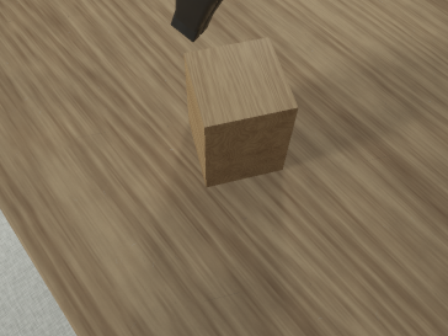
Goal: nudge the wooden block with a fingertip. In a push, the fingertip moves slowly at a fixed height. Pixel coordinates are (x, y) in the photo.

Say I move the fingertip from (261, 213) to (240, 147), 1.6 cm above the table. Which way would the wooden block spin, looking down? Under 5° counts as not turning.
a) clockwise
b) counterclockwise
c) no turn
c

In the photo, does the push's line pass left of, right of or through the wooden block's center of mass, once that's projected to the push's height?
Through it

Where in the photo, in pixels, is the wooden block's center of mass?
(236, 115)

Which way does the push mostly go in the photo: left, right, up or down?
up
